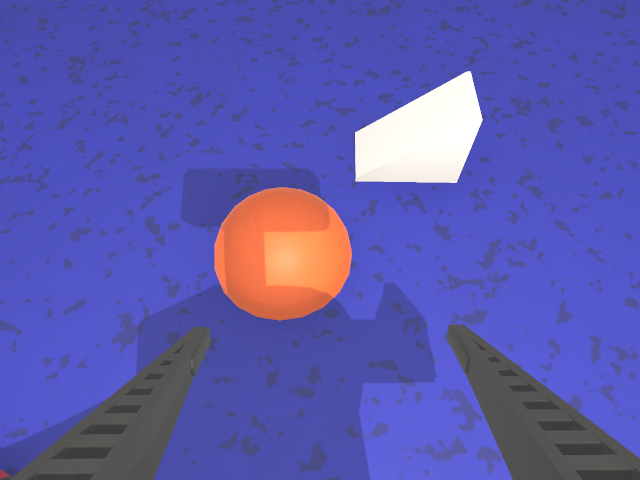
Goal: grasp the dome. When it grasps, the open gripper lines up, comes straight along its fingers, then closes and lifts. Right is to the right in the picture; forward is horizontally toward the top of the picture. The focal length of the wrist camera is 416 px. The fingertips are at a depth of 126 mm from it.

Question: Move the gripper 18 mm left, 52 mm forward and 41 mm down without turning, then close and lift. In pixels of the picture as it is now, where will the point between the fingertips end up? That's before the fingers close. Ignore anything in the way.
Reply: [286, 251]

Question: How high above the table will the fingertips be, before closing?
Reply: 23 mm

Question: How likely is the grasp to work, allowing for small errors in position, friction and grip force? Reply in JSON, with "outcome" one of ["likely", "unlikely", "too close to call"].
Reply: {"outcome": "unlikely"}
